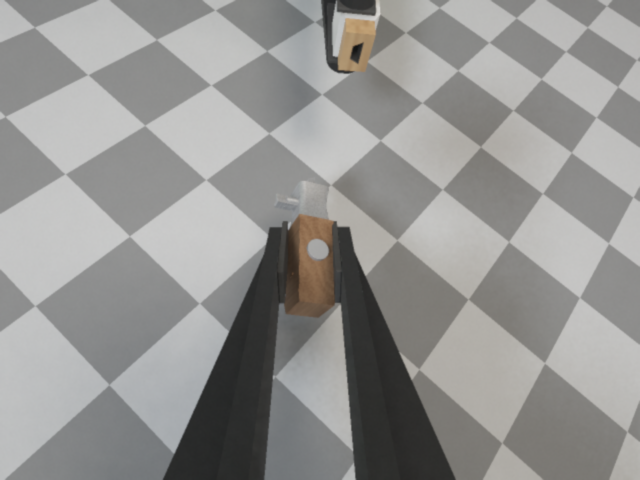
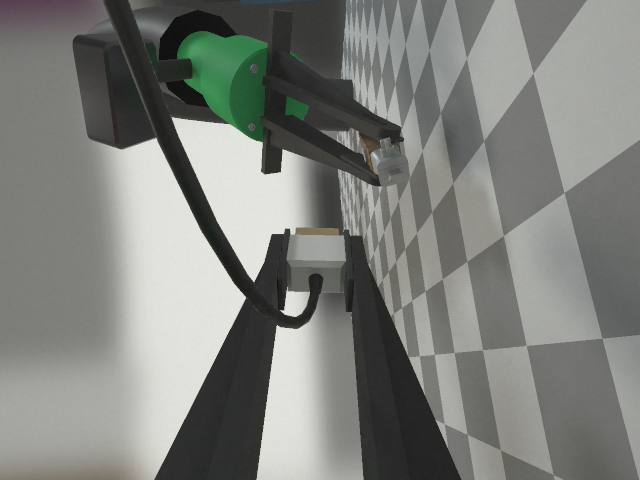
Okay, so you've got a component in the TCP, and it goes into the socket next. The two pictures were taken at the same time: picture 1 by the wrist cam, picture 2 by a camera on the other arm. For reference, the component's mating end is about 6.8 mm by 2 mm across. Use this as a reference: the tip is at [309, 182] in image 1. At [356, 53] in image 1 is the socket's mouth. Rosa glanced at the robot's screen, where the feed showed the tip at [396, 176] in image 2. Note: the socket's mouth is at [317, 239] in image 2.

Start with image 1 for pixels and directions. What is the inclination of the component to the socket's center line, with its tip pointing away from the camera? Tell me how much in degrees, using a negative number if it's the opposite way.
6
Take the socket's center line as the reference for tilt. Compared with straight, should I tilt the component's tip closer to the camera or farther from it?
Closer to the camera.
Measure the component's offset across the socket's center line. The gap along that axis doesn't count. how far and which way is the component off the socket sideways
17 mm left
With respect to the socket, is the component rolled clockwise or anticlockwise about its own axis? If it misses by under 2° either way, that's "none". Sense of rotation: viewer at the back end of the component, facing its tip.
Clockwise
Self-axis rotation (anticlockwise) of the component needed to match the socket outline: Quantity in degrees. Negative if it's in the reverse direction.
16
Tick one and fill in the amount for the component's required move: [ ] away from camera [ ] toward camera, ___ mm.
Toward camera, 29 mm
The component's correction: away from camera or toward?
Toward the camera.
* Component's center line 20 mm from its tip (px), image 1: [309, 230]
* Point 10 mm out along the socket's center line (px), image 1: [357, 77]
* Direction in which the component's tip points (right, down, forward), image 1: [-0.01, -0.88, 0.47]
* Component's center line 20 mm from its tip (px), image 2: [385, 158]
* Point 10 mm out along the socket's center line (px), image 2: [317, 225]
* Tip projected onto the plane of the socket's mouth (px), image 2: [409, 210]
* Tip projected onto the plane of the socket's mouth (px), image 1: [309, 115]
